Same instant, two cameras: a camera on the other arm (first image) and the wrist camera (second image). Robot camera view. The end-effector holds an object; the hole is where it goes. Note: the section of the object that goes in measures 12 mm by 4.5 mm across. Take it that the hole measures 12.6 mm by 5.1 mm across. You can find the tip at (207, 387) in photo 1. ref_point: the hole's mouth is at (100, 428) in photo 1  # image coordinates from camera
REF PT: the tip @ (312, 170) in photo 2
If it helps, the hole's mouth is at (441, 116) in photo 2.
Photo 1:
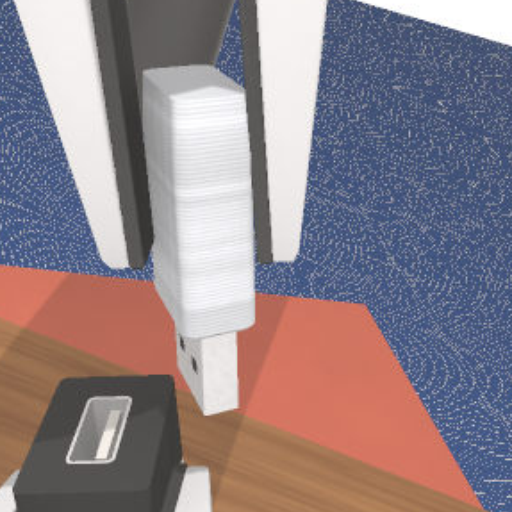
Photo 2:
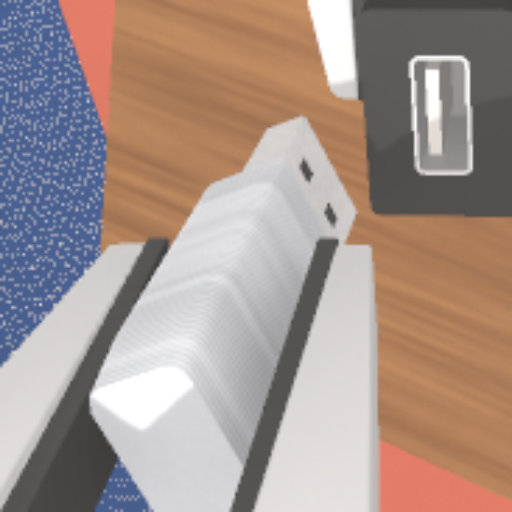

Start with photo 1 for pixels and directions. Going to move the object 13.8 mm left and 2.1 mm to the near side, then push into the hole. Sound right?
No. Swing the object's back end 2° left, pivoting on its tip. Roll it 23° clockwise, as seen from its back end. Then make that move, and push it straight in.
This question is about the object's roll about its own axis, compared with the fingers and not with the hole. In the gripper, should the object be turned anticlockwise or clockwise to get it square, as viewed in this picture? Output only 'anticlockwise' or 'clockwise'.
clockwise
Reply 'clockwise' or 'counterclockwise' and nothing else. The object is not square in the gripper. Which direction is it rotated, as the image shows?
counterclockwise
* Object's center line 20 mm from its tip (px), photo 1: (200, 248)
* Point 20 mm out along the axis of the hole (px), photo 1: (77, 287)
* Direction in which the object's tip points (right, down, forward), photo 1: [-0.01, 0.90, 0.45]
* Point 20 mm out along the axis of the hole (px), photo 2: (416, 226)
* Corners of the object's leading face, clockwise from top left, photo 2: (265, 128), (305, 113), (358, 212), (319, 226)
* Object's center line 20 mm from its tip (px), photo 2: (256, 288)
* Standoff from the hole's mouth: 2.2 mm
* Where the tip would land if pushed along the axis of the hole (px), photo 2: (316, 159)
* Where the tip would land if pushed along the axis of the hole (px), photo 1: (208, 401)
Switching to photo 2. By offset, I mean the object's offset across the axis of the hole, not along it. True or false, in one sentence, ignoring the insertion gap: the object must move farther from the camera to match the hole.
False, it must not move farther from the camera.
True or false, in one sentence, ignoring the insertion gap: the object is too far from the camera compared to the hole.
True, it is too far from the camera.
